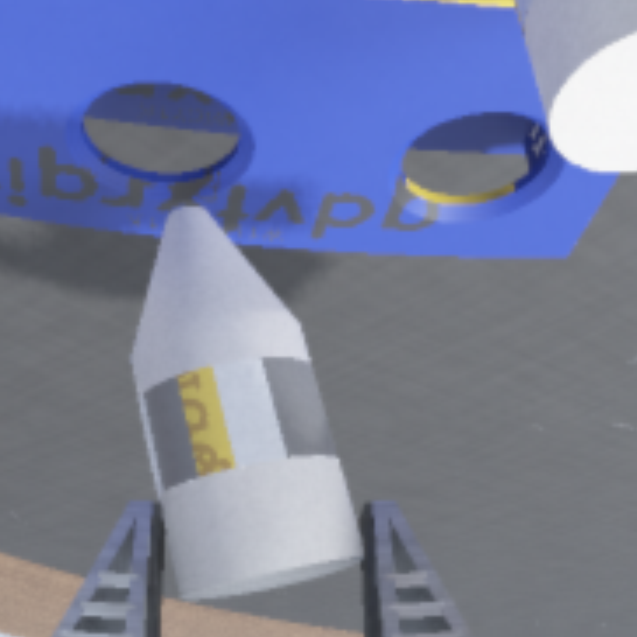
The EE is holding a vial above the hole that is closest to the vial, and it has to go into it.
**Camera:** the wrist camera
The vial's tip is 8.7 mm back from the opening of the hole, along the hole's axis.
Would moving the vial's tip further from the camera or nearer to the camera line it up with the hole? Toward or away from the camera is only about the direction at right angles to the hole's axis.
Nearer

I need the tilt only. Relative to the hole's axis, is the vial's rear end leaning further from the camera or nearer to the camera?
Further

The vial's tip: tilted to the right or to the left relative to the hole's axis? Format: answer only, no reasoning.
Left

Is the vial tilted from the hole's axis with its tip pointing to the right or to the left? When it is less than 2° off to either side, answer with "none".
Left
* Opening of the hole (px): [159, 145]
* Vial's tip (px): [186, 215]
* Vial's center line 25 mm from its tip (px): [225, 385]
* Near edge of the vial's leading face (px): [188, 206]
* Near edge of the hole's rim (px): [162, 92]
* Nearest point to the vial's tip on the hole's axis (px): [154, 195]
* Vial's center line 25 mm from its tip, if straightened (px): [177, 378]
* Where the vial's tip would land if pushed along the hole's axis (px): [190, 166]
